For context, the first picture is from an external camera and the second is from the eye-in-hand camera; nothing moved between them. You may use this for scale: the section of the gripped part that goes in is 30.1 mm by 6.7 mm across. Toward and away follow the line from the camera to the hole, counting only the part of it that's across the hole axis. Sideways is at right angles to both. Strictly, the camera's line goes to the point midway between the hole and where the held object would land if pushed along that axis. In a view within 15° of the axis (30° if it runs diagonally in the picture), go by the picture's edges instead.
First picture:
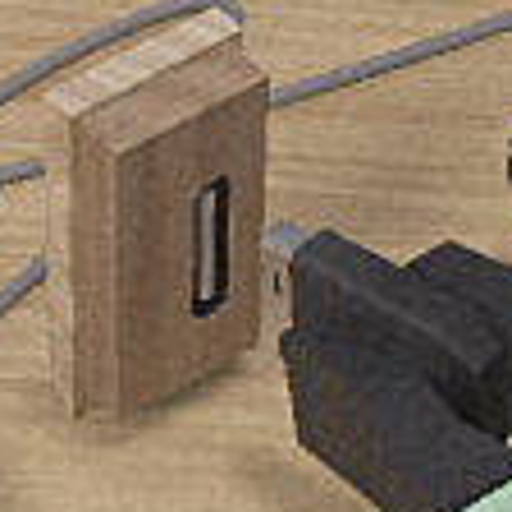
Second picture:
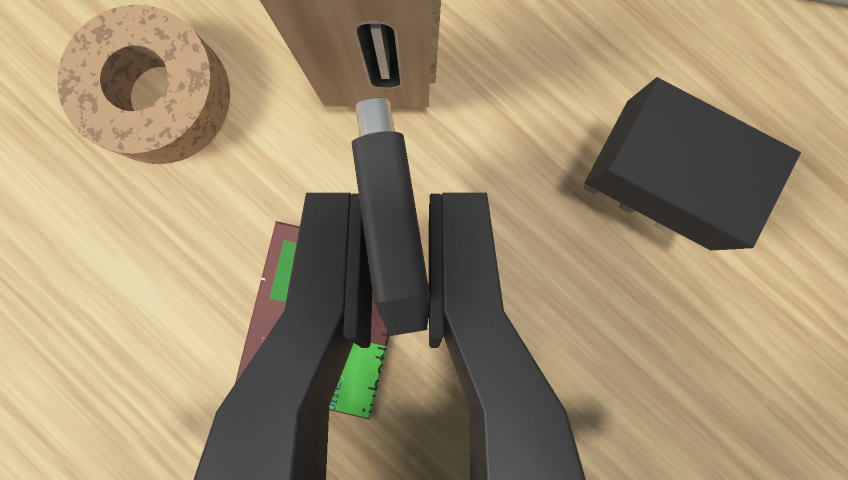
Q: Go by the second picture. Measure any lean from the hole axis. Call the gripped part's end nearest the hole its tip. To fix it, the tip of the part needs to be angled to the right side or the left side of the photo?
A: It needs to be angled to the right side.
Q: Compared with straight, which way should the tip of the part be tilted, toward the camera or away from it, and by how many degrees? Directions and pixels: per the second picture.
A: Toward the camera, 7°
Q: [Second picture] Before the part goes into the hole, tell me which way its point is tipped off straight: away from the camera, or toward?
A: Away
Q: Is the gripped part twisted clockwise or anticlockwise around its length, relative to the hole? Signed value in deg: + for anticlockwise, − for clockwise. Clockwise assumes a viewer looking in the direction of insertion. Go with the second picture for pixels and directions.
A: 0
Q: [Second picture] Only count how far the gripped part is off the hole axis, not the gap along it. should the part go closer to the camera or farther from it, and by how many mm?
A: farther from the camera, 3 mm
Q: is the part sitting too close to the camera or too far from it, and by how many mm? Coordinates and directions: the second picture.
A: too close to the camera, 3 mm
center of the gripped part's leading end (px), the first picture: (277, 295)
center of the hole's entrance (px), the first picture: (211, 248)
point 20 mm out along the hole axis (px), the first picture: (288, 318)
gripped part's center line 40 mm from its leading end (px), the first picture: (474, 404)
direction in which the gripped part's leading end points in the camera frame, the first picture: [-0.66, -0.40, 0.64]
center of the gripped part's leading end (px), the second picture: (379, 130)
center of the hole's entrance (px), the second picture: (381, 60)
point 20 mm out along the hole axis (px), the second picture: (380, 147)
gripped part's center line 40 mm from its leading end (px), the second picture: (407, 314)
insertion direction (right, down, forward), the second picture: [0.00, -1.00, 0.06]
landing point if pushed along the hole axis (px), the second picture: (379, 54)
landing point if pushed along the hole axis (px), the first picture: (211, 236)
